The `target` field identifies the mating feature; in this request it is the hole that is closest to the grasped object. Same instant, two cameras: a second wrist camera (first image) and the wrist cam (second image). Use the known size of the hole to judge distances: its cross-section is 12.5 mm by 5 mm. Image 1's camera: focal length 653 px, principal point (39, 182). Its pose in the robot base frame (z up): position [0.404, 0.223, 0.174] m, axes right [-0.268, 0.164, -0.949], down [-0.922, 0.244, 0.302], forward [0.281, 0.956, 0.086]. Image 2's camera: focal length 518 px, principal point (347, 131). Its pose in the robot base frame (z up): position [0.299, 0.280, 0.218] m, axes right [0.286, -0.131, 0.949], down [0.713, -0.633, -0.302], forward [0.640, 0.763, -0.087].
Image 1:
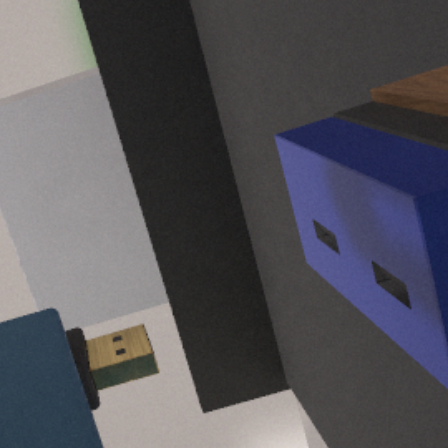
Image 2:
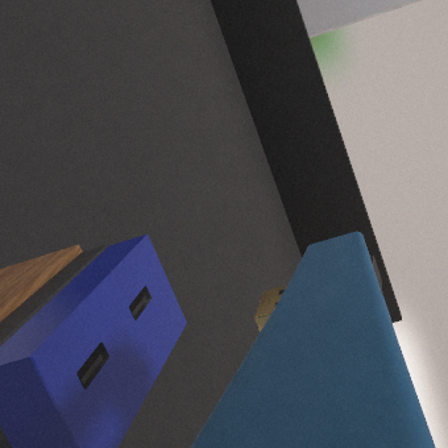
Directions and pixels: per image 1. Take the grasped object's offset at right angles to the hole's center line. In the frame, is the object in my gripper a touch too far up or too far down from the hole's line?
up
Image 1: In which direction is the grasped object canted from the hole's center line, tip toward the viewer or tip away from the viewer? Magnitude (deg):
away, 1 degree
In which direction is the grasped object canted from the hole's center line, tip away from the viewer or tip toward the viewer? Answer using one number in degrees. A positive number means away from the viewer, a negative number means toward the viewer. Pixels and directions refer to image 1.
+1
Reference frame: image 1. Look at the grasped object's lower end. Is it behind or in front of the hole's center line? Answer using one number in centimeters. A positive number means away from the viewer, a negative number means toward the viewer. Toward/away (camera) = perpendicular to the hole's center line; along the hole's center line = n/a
+0.18
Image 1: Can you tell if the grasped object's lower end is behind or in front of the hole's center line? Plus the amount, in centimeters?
behind, 0.18 cm
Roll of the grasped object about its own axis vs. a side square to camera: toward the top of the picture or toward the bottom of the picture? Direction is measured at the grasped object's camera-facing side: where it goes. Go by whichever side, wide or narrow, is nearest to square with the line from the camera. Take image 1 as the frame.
down
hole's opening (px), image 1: (390, 283)
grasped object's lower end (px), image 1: (151, 347)
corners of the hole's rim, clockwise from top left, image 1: (370, 259), (406, 284), (411, 310), (376, 283)
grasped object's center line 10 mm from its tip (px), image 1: (100, 362)
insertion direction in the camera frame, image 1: [0.95, -0.30, -0.09]
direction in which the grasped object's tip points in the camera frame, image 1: [0.95, -0.30, -0.07]
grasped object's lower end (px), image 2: (261, 311)
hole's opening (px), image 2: (93, 364)
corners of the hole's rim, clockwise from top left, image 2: (101, 340), (109, 356), (85, 390), (76, 373)
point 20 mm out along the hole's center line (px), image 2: (168, 343)
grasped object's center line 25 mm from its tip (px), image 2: (359, 285)
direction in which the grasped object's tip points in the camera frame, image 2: [-0.95, 0.29, 0.10]
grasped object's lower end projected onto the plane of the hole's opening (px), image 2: (98, 359)
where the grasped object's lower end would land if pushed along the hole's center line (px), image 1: (384, 279)
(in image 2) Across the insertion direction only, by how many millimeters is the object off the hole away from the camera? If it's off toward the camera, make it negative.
+1.8 mm
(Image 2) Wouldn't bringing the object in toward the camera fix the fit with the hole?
Yes
